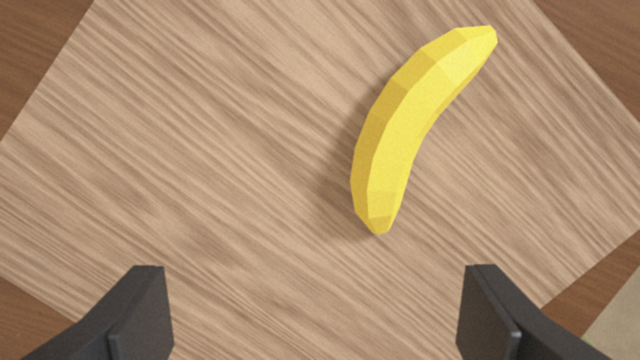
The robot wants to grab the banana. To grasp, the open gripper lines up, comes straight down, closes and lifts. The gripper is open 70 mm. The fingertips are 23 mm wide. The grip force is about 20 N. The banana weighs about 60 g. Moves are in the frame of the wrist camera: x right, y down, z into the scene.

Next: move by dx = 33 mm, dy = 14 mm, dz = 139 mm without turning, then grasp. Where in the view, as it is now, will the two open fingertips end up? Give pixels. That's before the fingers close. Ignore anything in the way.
(314, 258) and (436, 257)

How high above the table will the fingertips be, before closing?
14 mm

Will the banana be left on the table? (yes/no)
yes

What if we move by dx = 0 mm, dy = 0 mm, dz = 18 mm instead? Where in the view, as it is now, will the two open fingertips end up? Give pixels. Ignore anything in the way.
(192, 287) and (438, 286)

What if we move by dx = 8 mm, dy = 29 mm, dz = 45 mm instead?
(239, 350) and (438, 348)
